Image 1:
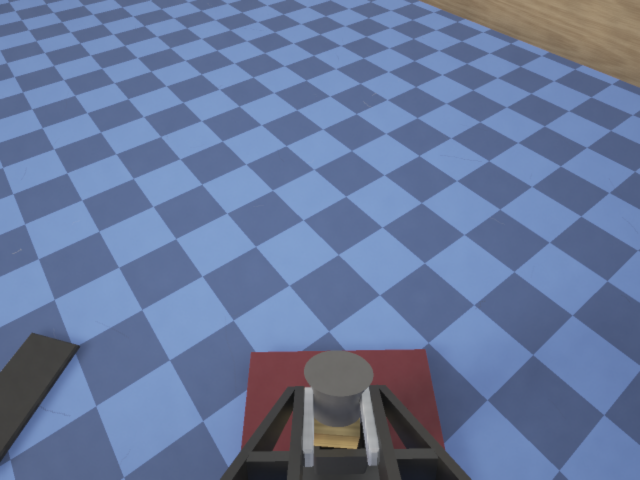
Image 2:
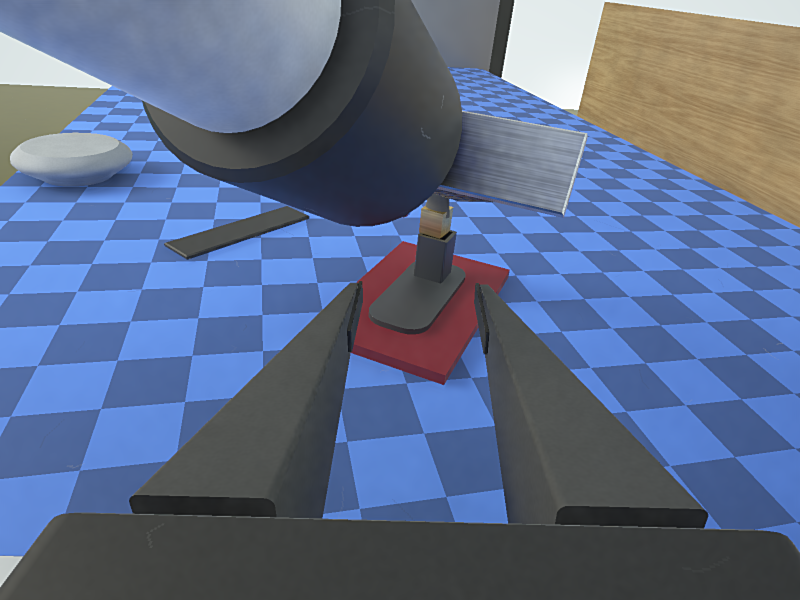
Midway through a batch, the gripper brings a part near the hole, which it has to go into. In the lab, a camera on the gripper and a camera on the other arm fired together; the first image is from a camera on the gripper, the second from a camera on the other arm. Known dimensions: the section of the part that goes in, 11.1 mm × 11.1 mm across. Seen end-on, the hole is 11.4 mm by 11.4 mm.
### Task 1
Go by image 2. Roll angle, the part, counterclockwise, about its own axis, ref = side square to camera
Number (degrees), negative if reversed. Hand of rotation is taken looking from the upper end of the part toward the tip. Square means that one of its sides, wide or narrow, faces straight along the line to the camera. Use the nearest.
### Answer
-23

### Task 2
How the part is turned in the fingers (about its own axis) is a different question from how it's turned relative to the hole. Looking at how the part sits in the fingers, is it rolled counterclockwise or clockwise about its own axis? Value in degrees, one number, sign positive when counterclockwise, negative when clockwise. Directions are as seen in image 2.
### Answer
-5

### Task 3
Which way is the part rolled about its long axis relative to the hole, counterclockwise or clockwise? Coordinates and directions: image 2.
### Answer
Clockwise

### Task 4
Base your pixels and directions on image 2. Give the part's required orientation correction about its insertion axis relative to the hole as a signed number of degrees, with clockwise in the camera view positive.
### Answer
-5°

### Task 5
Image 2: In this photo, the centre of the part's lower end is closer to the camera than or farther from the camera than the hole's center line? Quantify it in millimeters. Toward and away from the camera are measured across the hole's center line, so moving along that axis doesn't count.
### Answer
0.7 mm farther

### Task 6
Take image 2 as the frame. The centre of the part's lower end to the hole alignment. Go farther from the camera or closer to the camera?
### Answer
Closer

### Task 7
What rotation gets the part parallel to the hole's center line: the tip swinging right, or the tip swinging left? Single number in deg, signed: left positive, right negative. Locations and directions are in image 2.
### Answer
0
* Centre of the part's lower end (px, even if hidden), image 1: x=334, y=423
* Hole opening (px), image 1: x=341, y=424
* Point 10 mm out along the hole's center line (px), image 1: x=342, y=411
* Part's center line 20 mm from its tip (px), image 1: x=336, y=397
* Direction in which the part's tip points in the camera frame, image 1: [0.01, 0.64, 0.77]
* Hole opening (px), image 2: x=437, y=233
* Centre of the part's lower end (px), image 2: x=434, y=231
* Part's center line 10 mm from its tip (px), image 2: x=436, y=212
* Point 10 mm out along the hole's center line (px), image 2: x=440, y=213
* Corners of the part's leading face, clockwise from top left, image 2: x=419, y=232, x=429, y=225, x=449, y=231, x=439, y=238
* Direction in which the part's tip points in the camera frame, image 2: [-0.08, 0.85, 0.52]
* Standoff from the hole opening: 0.2 mm
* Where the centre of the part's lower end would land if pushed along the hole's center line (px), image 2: x=434, y=232
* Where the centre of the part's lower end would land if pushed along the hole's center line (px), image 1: x=334, y=423
